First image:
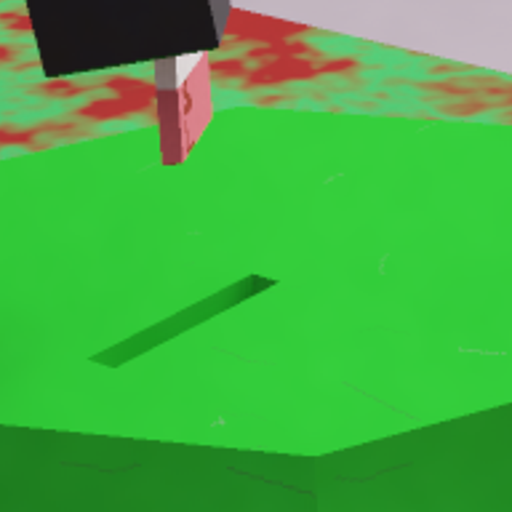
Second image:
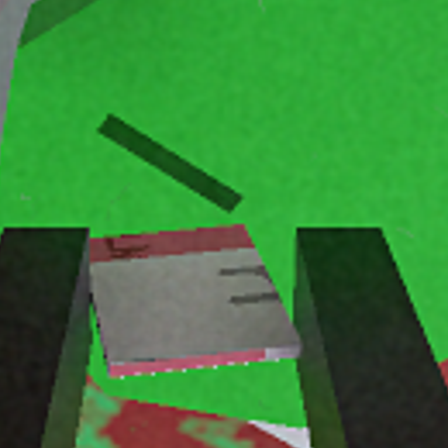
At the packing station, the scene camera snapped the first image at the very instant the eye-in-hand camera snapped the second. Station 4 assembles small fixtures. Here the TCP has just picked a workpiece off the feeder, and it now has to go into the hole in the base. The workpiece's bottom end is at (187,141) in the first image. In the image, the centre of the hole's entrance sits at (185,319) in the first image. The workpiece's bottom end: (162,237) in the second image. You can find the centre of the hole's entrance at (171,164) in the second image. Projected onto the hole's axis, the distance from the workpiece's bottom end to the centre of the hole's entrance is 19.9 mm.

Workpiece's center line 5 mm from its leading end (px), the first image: (184,91)
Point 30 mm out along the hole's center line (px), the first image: (167,42)
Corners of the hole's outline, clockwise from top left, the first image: (86,359), (252,273), (280,281), (114,368)
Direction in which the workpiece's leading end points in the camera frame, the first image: [0.07, 0.96, 0.28]
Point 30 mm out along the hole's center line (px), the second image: (168,265)
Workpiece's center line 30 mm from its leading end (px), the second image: (203,351)
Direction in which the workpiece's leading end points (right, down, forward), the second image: [-0.19, -0.46, 0.87]
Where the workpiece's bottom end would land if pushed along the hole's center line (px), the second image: (165,172)
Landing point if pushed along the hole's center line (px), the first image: (199,323)
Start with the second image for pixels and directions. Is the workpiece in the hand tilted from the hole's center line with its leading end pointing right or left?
Left
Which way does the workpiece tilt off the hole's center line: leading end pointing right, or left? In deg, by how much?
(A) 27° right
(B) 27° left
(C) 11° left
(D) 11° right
C
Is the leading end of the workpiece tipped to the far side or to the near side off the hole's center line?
Far side
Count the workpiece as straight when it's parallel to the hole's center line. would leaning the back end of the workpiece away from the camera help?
yes
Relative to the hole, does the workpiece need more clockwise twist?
Yes.
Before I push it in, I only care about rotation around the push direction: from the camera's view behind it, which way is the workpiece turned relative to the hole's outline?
Counterclockwise
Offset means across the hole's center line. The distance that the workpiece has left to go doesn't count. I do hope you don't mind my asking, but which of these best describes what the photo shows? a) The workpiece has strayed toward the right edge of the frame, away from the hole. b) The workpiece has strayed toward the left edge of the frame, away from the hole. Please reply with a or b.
b
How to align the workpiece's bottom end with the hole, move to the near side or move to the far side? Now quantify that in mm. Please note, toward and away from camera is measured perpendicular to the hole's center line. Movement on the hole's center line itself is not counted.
Near side, 1.6 mm
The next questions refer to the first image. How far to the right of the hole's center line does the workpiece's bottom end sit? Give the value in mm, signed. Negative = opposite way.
+1.4
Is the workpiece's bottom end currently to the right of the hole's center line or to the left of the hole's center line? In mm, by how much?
Right, 1.4 mm
